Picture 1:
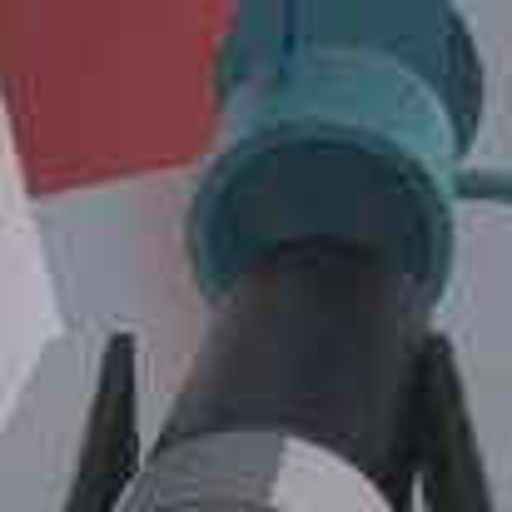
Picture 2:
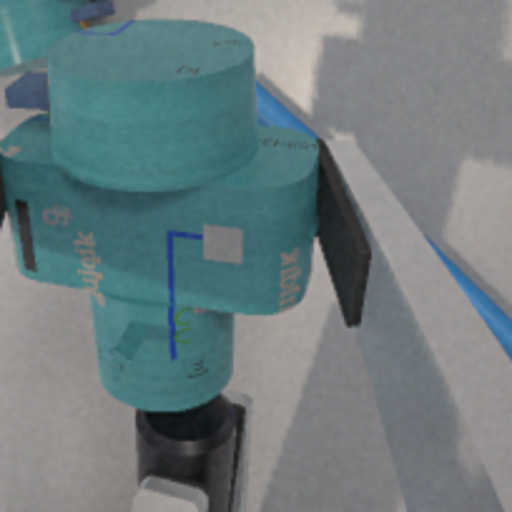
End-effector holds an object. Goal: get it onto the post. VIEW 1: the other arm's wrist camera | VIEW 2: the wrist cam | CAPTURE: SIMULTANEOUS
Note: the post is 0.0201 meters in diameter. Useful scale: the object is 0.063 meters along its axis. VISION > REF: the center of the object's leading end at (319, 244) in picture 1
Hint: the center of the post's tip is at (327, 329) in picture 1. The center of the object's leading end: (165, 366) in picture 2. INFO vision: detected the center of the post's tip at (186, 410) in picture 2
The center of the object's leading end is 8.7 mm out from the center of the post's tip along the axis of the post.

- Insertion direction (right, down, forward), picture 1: [-0.15, 0.44, -0.89]
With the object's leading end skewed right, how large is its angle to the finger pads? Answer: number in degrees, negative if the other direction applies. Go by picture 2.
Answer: 2
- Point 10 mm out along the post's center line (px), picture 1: (339, 288)
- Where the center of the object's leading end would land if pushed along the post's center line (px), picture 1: (307, 278)
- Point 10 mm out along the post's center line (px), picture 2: (186, 374)
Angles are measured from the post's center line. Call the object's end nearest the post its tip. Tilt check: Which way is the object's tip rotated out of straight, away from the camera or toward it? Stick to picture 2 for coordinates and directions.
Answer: The tip is rotated 4° toward the camera.
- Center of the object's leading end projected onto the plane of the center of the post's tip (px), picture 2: (165, 397)
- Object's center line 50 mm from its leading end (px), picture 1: (349, 82)
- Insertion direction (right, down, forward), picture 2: [0.01, 0.87, 0.49]
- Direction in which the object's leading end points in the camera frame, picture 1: [-0.10, 0.49, -0.87]
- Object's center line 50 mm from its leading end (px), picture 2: (154, 124)
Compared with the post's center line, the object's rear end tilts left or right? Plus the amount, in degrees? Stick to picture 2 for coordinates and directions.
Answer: Left, 2°
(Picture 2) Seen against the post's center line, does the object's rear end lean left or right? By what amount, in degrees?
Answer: Left, 2°
